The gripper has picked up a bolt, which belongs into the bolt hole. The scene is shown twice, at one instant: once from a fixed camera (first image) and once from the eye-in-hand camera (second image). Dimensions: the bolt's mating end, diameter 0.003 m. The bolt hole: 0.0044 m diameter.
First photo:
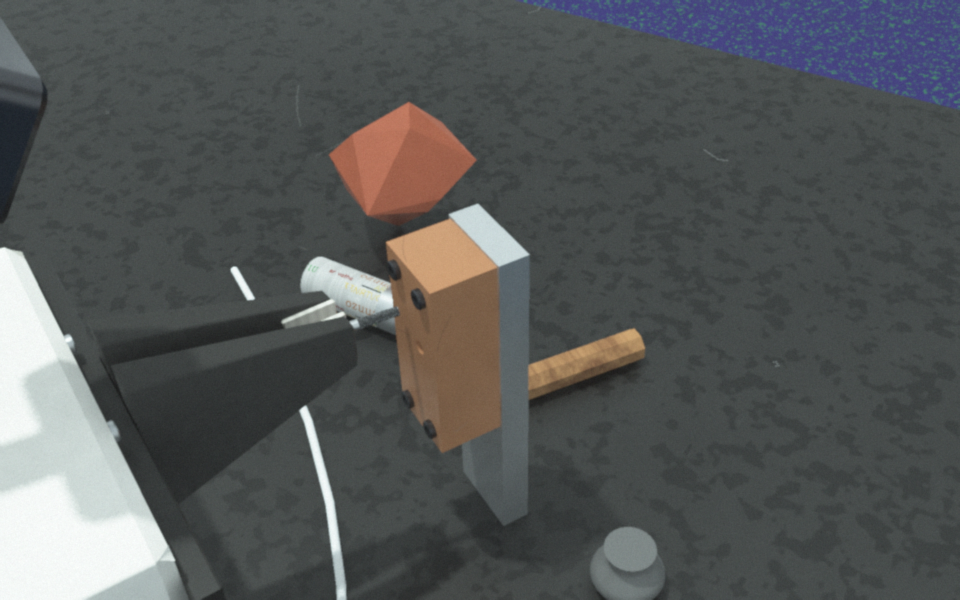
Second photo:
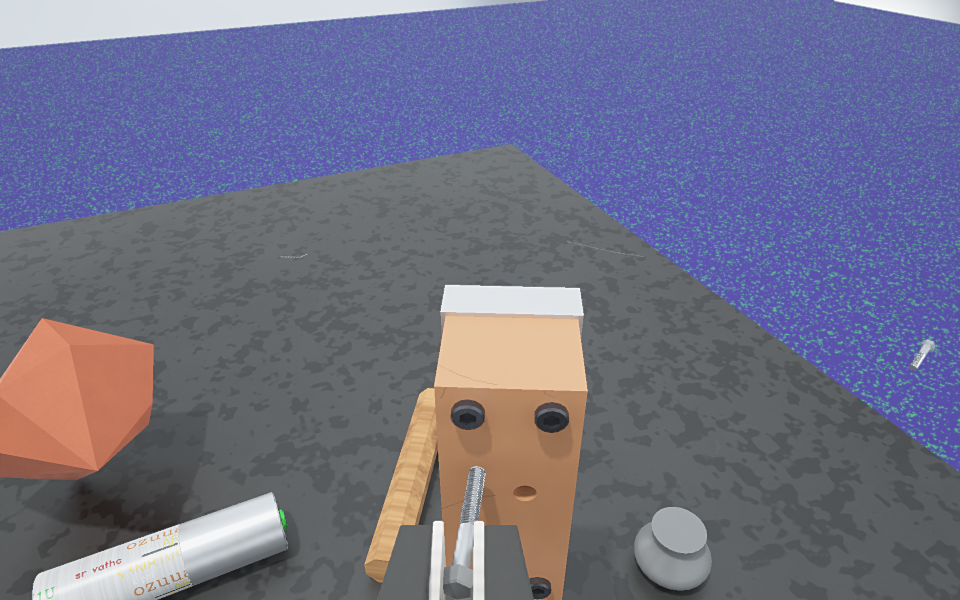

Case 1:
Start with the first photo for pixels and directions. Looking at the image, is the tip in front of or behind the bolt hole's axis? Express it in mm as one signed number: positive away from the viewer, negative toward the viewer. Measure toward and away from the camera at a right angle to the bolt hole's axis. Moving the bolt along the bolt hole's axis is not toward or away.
1

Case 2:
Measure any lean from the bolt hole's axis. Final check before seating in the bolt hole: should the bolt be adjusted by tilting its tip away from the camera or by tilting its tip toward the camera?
It should be adjusted by tilting its tip 4° away from the camera.

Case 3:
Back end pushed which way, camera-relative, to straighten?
Toward the camera.

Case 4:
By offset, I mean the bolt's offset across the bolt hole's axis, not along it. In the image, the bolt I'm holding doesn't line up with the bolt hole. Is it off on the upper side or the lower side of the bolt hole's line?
upper

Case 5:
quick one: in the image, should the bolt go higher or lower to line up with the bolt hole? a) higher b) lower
b

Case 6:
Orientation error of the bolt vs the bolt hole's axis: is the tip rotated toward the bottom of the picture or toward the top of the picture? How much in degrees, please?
3° down

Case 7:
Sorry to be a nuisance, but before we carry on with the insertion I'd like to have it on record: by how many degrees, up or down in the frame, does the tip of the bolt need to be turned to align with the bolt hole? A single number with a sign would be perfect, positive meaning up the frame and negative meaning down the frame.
+3°
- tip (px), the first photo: (398, 310)
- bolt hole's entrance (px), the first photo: (419, 347)
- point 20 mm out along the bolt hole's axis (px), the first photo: (353, 374)
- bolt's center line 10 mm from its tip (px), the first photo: (363, 322)
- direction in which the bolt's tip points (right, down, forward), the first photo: [0.90, -0.30, 0.31]
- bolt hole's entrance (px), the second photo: (524, 493)
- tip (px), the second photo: (477, 471)
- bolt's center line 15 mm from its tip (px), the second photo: (464, 545)
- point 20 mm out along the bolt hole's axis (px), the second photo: (525, 595)
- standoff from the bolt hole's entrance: 2 mm
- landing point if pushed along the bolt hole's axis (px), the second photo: (478, 464)
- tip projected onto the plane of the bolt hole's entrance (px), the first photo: (403, 308)

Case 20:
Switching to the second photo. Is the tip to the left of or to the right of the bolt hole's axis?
left

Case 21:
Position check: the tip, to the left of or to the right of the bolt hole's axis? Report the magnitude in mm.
9 mm left
